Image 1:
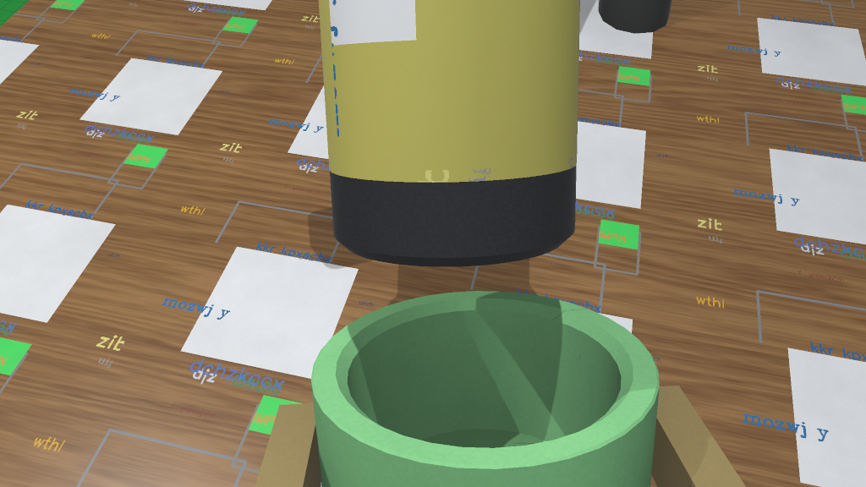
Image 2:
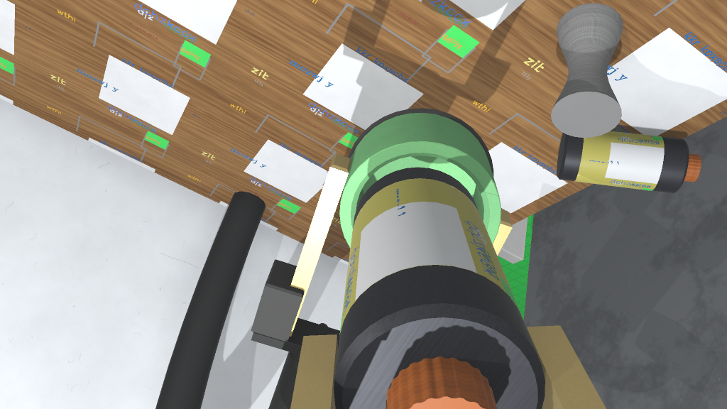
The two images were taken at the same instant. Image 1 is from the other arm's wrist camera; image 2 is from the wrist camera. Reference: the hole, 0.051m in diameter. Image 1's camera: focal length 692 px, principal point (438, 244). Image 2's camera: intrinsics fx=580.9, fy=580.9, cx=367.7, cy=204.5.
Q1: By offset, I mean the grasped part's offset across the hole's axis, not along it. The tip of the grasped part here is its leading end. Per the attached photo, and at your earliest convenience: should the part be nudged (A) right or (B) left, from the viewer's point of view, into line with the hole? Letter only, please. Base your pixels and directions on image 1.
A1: A
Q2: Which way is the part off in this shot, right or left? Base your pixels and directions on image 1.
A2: It's off to the left.
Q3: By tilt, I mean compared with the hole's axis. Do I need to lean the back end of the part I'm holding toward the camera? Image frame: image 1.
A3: Yes.
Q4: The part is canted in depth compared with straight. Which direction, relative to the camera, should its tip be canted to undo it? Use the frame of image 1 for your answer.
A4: Away from the camera
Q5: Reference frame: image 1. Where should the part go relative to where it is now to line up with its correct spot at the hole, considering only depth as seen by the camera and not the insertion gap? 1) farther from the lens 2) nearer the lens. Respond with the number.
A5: 2
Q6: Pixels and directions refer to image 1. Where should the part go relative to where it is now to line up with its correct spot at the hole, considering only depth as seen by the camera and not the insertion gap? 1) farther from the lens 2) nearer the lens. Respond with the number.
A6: 2
